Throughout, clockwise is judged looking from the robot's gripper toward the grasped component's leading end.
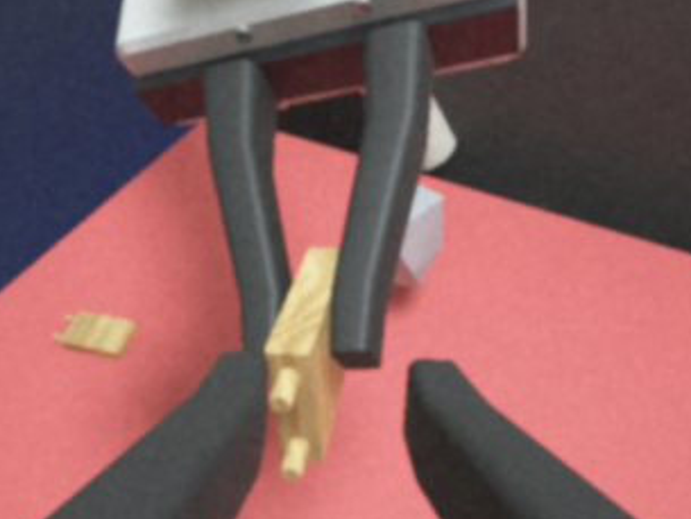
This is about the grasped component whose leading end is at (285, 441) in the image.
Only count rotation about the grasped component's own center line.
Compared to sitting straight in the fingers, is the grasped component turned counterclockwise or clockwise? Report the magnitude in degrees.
Counterclockwise, 8 degrees
